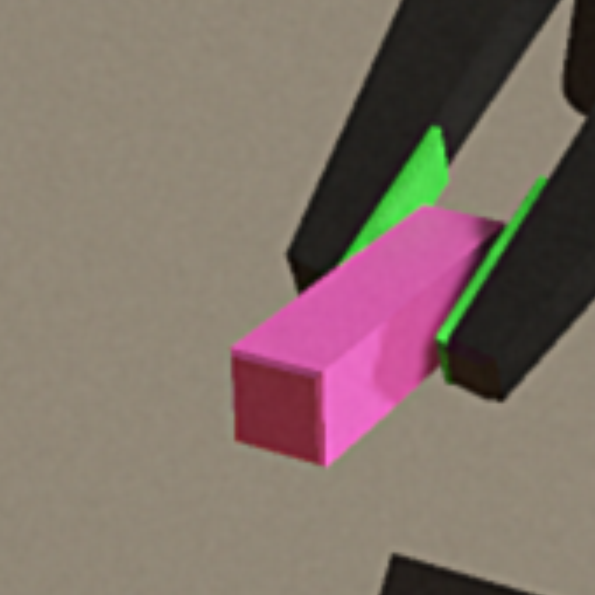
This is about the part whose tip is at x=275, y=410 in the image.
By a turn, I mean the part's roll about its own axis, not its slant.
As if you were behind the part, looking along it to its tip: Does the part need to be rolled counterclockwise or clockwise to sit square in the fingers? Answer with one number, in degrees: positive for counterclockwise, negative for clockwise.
14

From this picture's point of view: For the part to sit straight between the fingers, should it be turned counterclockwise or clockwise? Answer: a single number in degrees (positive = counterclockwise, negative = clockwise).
-14

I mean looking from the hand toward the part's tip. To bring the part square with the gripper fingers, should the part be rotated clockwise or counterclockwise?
counterclockwise

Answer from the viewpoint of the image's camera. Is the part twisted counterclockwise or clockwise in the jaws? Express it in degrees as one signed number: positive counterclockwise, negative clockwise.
14
